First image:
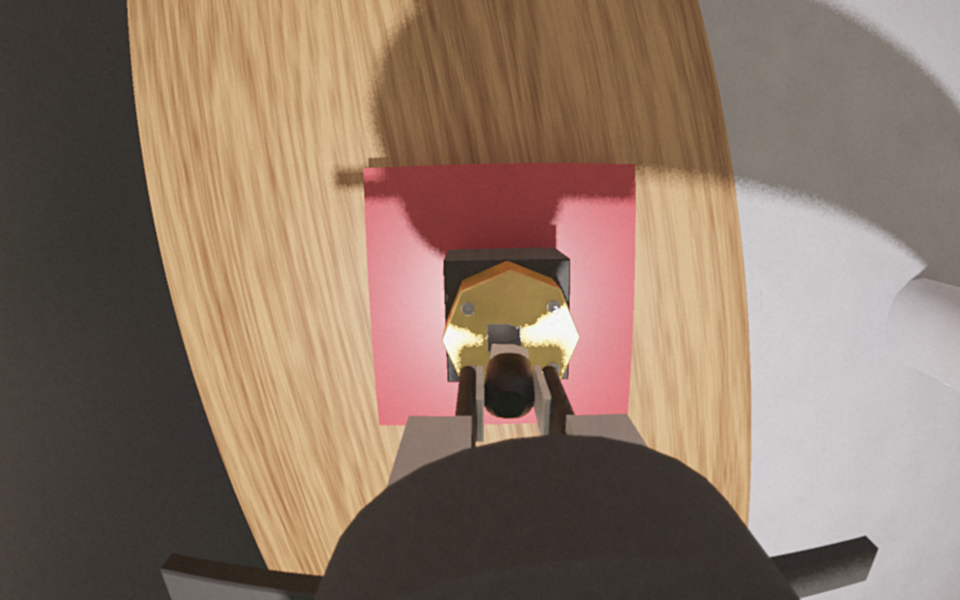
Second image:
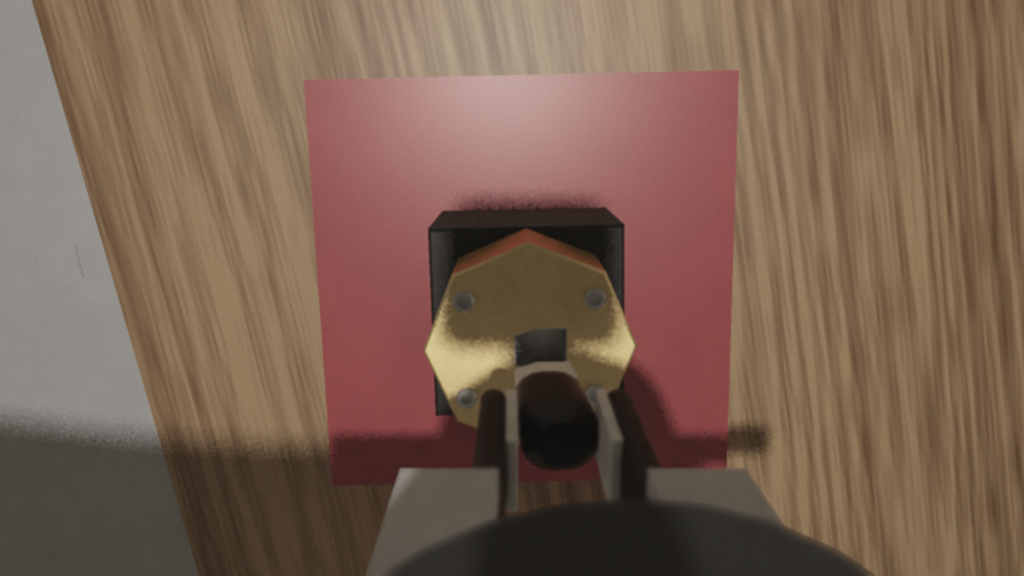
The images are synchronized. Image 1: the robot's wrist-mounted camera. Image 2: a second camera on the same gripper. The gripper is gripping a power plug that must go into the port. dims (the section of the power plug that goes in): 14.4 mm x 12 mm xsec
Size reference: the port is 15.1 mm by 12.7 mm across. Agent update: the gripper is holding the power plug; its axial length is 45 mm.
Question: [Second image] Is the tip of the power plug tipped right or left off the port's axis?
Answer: left

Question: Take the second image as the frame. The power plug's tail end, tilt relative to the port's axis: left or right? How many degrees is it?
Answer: 4 degrees right

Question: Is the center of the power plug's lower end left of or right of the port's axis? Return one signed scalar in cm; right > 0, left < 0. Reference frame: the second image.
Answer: -0.08

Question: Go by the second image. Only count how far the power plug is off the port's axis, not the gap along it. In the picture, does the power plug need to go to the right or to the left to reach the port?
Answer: It needs to go to the right.

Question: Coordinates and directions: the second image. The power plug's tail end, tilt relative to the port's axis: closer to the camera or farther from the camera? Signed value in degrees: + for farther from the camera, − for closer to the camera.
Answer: -1

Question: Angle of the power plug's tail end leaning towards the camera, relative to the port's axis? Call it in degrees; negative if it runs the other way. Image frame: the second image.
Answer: +1

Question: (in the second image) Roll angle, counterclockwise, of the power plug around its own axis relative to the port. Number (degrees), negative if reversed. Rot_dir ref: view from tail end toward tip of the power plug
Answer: -1
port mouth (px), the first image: (504, 338)
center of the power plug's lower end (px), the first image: (509, 358)
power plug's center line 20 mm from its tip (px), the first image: (509, 376)
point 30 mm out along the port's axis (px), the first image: (507, 357)
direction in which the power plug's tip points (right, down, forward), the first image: [0.06, -0.23, 0.97]
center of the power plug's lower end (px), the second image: (542, 384)
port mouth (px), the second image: (540, 350)
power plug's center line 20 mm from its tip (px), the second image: (550, 407)
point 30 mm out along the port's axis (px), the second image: (544, 380)
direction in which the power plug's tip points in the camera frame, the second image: [-0.06, -0.16, 0.98]
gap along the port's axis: 3.20 cm
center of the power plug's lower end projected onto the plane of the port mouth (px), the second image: (538, 350)
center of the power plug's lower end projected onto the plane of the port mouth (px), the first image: (506, 337)

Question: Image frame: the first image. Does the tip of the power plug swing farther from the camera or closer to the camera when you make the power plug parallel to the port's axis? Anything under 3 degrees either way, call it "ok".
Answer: ok

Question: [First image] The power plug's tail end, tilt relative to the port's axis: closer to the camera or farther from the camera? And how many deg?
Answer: 1 degree farther
